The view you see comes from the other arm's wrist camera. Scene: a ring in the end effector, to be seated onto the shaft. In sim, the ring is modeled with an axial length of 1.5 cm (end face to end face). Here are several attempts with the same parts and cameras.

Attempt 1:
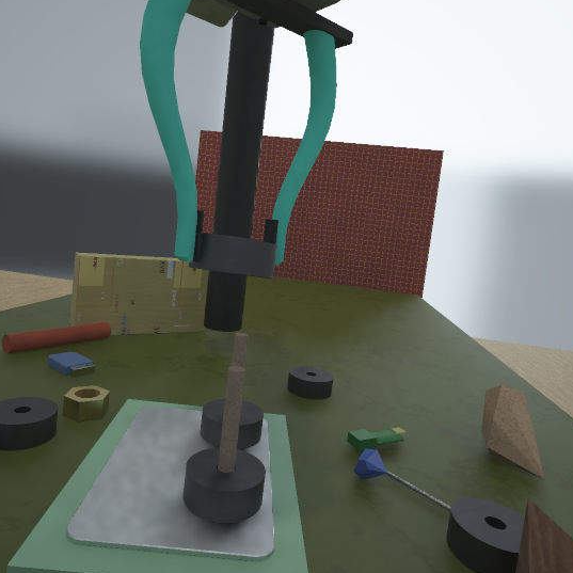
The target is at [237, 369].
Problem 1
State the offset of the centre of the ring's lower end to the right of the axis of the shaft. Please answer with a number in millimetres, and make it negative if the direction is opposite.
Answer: -7.7

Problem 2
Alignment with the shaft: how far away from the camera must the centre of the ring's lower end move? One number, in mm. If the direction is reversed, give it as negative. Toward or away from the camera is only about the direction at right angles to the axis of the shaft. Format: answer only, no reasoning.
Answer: 5.0

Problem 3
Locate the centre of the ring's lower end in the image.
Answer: [230, 273]

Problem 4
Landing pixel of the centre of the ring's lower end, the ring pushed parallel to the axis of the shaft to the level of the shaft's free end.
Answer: [220, 370]

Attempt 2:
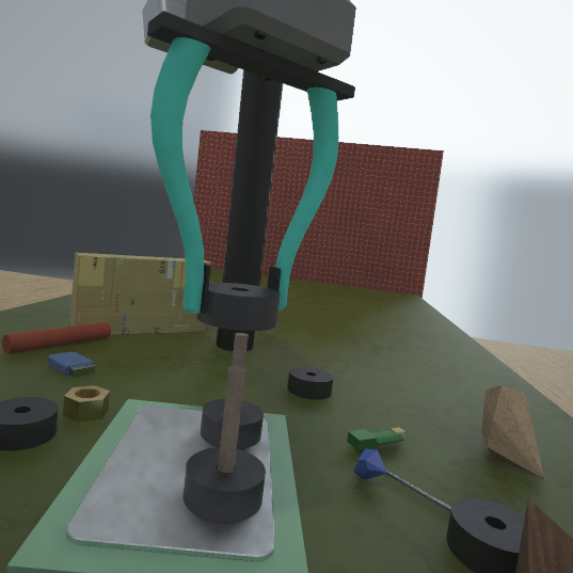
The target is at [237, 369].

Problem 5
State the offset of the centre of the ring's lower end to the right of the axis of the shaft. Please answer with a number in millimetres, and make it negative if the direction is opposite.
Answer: -2.6

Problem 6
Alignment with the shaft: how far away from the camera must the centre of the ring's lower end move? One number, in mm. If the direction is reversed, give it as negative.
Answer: -4.5

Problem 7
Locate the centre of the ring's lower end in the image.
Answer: [236, 320]

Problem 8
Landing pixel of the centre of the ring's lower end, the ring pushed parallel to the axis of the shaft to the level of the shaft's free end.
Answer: [232, 365]

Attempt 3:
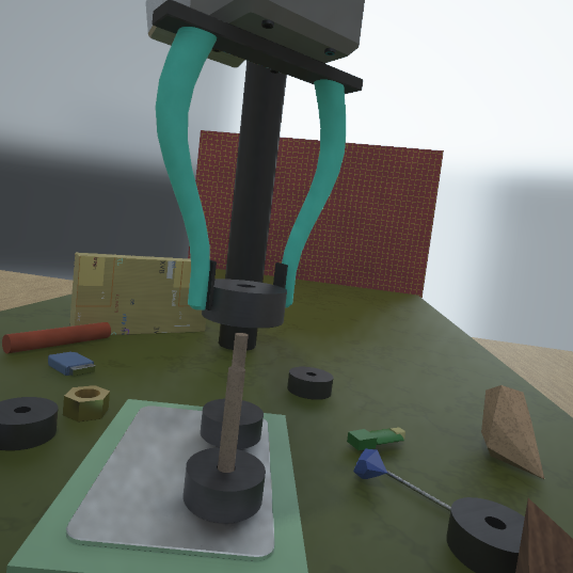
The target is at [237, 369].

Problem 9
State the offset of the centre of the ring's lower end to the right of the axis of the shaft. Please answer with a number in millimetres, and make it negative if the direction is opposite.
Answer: 0.0

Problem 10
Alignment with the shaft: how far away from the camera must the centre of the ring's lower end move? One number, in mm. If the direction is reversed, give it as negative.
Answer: 0.0

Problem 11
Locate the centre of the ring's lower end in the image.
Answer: [242, 317]

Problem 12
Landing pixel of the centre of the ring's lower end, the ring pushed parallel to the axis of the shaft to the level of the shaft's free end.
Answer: [237, 369]

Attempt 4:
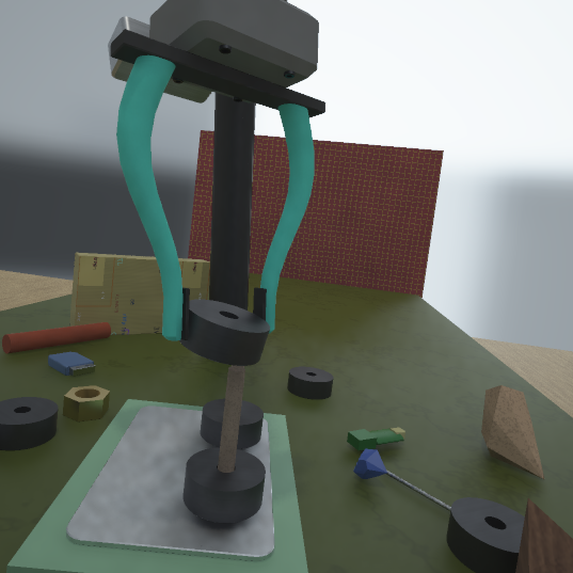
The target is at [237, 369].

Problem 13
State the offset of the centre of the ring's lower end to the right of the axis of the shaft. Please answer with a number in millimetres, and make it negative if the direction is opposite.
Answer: -9.3

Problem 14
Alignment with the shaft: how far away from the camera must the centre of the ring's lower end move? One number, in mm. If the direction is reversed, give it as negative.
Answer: 9.6

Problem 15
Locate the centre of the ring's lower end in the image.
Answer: [219, 346]

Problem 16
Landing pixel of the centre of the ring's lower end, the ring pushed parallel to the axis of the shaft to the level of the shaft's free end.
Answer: [216, 373]

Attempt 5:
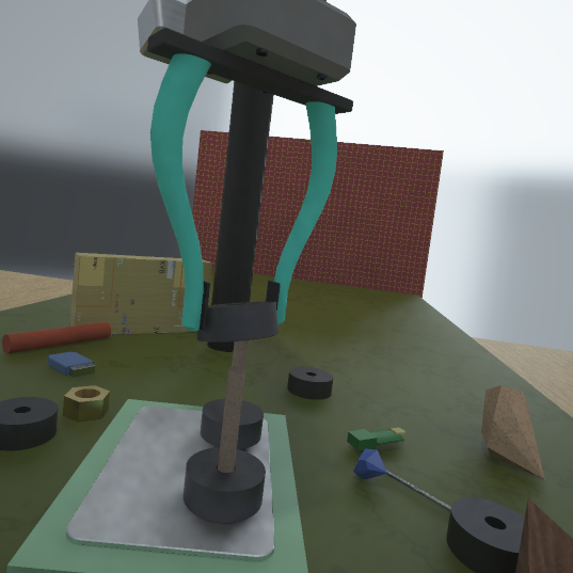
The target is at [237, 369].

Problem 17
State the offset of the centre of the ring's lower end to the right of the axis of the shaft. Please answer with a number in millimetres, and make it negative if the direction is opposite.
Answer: -1.2

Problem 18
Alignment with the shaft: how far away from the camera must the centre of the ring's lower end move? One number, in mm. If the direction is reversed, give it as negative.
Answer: -2.1

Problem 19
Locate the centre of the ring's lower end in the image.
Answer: [238, 336]

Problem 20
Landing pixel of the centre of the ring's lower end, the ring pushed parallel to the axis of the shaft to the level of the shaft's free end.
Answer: [234, 367]

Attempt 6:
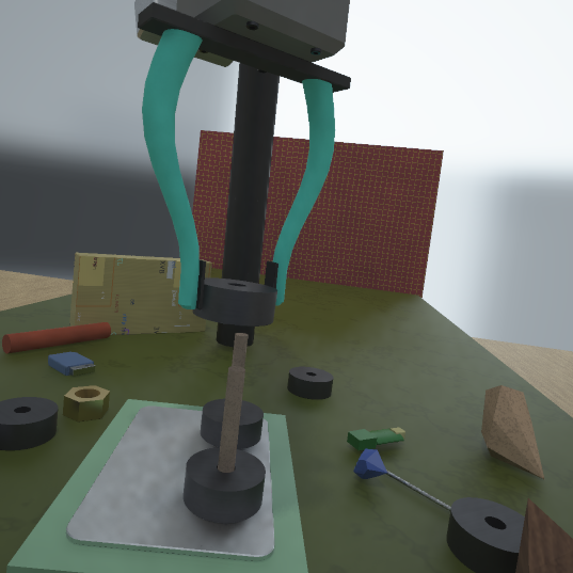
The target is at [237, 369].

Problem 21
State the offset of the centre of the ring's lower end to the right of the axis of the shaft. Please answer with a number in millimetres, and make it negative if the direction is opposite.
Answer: -4.6

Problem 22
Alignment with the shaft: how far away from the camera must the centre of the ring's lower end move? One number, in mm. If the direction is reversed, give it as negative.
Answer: -2.5

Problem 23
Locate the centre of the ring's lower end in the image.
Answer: [233, 316]

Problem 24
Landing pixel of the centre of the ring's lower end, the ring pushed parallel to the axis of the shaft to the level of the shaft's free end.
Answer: [227, 366]

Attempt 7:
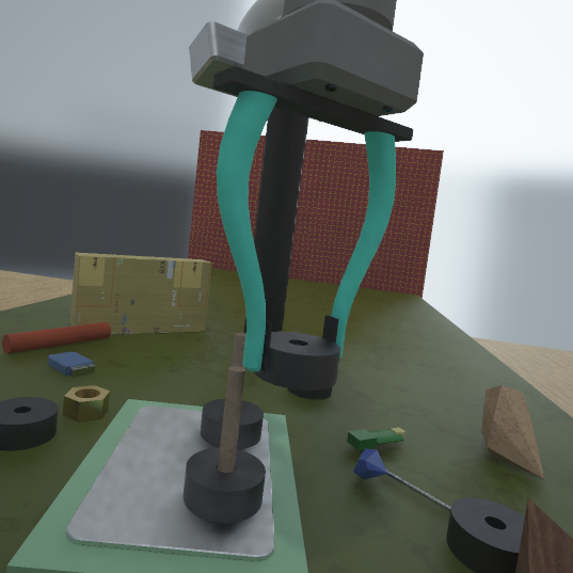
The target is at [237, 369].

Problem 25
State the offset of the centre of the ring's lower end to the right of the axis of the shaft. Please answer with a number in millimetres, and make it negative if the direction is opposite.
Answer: 27.2

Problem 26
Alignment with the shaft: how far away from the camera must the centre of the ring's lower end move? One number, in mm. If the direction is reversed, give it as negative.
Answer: 4.4

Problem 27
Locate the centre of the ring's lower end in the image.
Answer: [294, 374]

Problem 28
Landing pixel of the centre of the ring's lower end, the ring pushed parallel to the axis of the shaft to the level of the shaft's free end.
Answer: [294, 379]

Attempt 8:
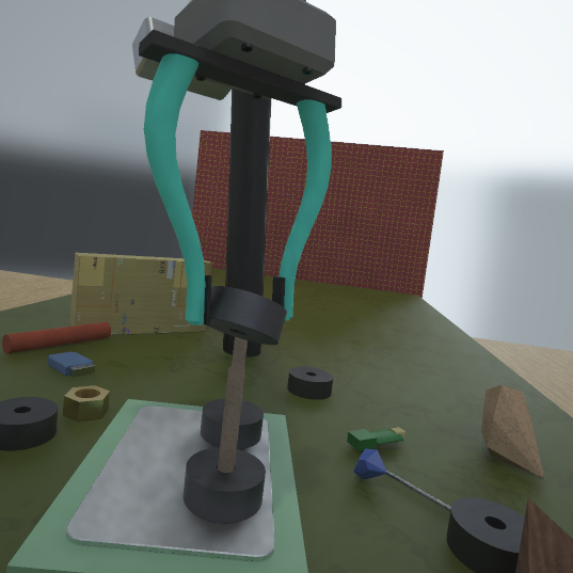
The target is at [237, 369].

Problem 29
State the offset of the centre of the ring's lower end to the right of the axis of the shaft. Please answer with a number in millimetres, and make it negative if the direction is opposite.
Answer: -1.2

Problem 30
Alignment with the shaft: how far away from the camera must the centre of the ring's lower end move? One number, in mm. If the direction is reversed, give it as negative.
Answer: 2.4

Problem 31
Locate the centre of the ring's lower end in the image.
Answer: [238, 332]

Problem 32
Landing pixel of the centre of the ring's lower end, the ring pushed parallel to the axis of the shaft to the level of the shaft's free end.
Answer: [234, 370]
